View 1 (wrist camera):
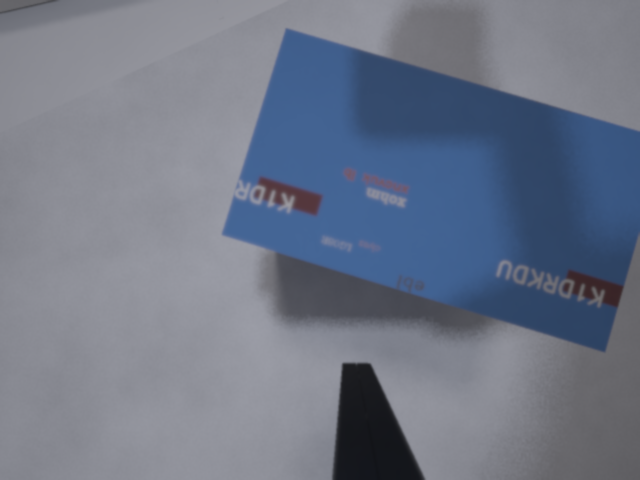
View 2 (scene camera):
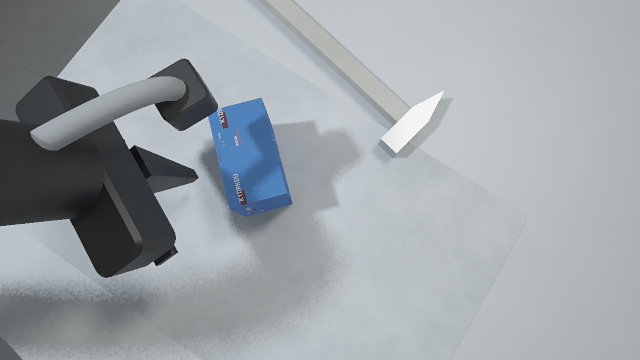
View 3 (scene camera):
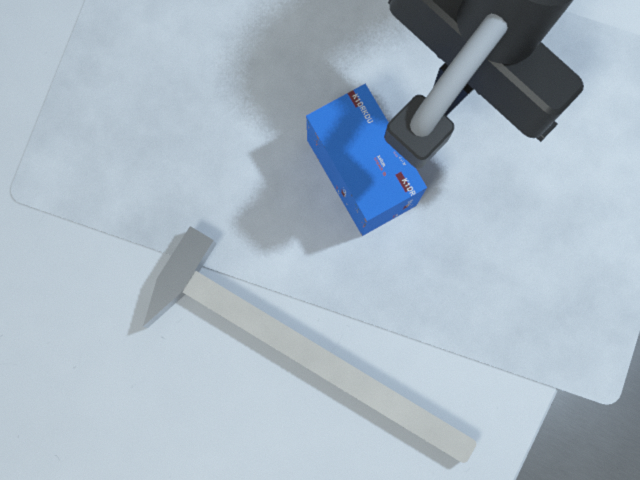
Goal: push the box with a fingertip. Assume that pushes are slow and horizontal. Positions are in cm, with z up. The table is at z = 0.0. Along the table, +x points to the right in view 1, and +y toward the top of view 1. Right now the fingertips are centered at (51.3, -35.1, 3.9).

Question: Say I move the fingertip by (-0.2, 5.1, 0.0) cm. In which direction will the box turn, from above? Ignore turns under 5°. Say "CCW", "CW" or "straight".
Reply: CW

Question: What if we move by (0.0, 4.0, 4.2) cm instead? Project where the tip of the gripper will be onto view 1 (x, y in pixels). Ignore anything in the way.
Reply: (378, 238)
